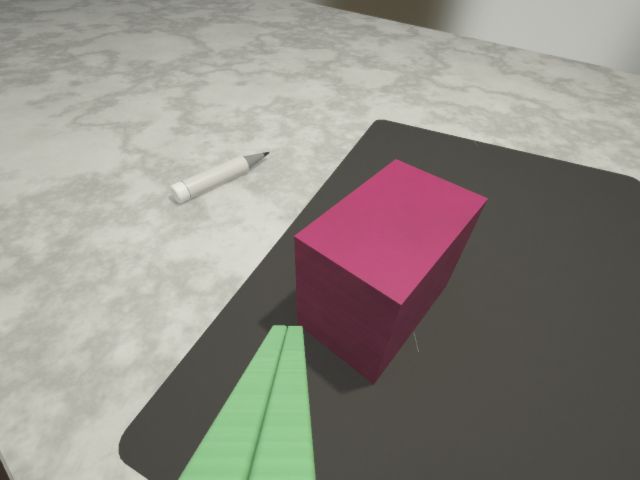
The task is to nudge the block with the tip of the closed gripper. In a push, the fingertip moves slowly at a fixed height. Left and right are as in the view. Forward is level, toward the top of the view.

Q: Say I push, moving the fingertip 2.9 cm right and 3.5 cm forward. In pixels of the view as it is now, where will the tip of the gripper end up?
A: (350, 278)

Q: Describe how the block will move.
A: It slides along with almost no turn.

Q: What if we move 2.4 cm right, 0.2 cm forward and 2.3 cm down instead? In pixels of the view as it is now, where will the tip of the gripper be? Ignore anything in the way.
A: (339, 360)

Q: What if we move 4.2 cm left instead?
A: (189, 339)
